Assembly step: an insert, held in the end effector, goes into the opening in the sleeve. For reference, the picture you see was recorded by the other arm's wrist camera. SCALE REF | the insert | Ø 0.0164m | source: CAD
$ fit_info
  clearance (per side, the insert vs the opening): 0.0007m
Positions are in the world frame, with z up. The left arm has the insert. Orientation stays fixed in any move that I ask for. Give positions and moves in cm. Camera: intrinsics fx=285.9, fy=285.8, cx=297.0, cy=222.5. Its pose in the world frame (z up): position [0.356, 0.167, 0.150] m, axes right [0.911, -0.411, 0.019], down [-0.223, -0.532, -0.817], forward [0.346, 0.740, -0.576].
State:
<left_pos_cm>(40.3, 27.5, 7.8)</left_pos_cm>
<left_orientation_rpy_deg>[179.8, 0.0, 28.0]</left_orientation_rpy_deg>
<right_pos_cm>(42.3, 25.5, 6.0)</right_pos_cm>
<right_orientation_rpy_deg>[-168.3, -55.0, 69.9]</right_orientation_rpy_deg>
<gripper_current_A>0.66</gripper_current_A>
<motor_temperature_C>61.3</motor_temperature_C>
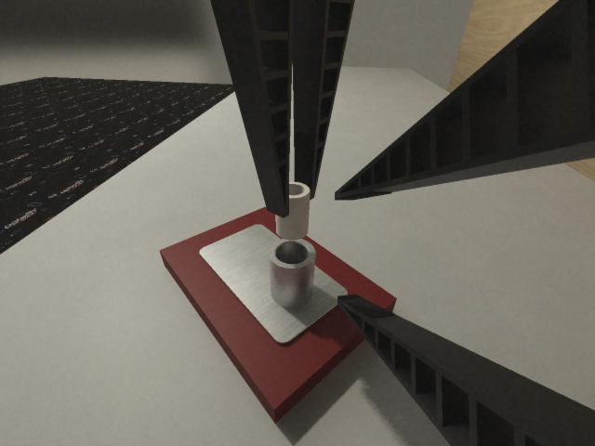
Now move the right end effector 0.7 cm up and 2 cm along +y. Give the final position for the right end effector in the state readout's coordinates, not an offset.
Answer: (42.3, 27.5, 6.7)
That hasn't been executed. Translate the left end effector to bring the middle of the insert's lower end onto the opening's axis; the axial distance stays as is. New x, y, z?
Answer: (40.3, 27.5, 7.8)
